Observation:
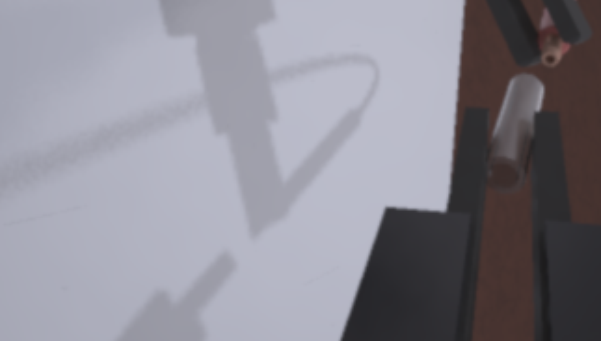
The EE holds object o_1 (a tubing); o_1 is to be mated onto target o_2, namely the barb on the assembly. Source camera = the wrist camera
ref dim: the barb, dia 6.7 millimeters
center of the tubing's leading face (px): [526, 88]
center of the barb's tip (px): [549, 59]
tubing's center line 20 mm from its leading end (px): [518, 119]
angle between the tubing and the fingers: 7°
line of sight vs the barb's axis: 24°
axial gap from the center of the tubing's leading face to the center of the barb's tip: 13 mm
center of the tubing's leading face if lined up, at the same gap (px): [546, 76]
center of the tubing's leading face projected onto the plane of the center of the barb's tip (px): [530, 71]
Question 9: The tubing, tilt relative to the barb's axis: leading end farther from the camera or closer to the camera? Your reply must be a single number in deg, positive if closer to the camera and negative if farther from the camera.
0
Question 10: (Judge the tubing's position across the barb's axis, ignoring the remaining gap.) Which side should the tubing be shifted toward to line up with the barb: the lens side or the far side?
the lens side
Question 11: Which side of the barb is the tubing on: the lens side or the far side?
the far side
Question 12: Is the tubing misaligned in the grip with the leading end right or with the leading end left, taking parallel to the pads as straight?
right
